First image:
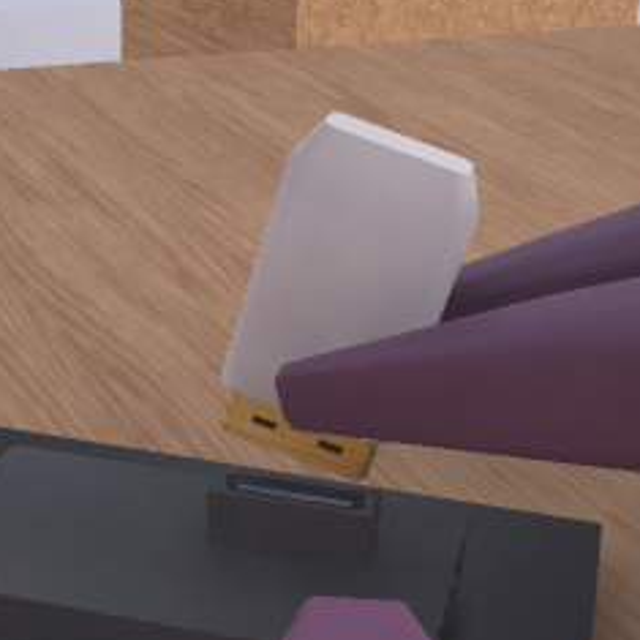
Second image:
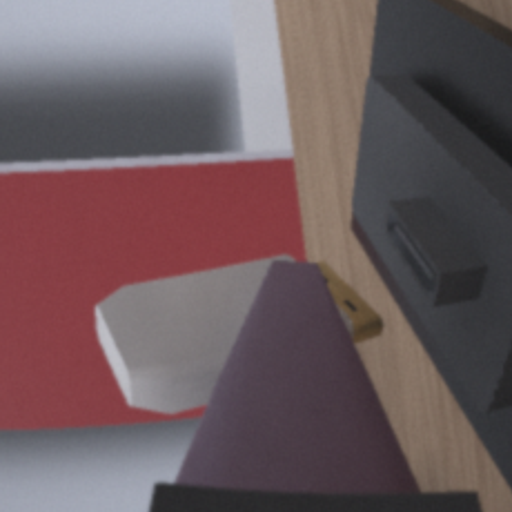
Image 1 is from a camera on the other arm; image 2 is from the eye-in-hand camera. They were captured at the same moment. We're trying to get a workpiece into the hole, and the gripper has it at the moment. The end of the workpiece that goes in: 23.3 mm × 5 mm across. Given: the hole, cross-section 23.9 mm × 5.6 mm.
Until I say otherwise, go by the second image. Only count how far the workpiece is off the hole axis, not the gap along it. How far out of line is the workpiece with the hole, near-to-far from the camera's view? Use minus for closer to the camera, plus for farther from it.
+4.4 mm
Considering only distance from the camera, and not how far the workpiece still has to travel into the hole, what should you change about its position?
Move it closer to the camera
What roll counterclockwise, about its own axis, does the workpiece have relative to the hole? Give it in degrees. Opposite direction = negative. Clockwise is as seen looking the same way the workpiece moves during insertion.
2
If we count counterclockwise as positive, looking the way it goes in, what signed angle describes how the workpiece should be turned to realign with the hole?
-2°
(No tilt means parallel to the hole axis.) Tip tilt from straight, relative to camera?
13° away from the camera.
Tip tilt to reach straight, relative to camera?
13° toward the camera.
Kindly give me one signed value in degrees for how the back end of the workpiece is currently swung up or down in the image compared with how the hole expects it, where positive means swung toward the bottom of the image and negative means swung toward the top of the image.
+6°
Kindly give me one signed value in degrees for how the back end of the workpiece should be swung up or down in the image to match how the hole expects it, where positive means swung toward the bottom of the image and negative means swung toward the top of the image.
-6°
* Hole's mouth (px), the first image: [294, 491]
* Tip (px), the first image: [293, 449]
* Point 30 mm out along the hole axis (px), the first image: [302, 317]
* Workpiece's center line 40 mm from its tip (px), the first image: [378, 203]
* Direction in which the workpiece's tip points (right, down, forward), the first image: [-0.30, 0.84, 0.44]
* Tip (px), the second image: [349, 296]
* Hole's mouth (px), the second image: [409, 251]
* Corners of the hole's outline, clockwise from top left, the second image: [389, 209], [437, 275], [432, 298], [385, 230]
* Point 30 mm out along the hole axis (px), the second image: [265, 268]
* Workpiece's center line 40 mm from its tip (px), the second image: [160, 343]
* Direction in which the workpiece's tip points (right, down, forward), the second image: [0.87, -0.08, 0.49]
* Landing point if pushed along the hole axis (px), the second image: [405, 288]
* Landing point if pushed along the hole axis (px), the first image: [290, 520]
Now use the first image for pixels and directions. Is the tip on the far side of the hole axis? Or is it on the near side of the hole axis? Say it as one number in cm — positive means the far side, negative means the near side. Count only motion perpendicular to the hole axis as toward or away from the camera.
-0.87
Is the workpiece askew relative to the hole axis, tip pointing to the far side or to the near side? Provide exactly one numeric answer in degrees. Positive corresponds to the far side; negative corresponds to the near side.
0
